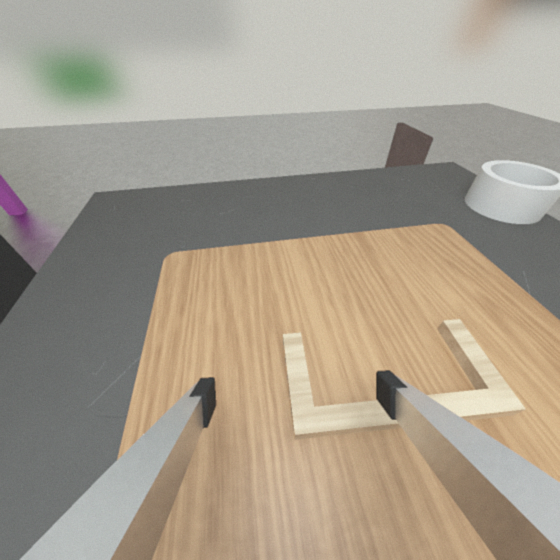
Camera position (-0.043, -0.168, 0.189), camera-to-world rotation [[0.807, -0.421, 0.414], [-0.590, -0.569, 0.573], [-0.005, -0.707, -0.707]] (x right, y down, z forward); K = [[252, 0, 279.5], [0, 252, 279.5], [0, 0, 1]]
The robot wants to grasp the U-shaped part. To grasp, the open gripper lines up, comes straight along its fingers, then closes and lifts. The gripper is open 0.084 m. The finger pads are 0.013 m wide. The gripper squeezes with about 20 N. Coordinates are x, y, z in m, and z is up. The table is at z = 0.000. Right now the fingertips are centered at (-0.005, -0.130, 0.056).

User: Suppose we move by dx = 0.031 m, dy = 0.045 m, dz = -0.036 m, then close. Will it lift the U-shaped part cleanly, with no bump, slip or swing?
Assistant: No.

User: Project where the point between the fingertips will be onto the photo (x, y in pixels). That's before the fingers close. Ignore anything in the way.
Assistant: (289, 335)

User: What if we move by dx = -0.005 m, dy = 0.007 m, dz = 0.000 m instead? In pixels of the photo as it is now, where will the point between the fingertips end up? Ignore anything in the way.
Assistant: (280, 382)

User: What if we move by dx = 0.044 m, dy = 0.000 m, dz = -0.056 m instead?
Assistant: (339, 383)

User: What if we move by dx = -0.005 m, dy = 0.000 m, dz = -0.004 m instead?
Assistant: (288, 397)

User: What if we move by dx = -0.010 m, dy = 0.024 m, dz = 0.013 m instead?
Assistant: (254, 352)

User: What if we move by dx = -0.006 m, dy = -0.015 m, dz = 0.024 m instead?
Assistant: (309, 402)

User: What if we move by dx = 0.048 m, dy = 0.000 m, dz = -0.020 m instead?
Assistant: (352, 356)

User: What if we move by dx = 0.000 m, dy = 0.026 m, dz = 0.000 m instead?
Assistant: (268, 351)

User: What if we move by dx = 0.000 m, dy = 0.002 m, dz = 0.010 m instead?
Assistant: (294, 376)
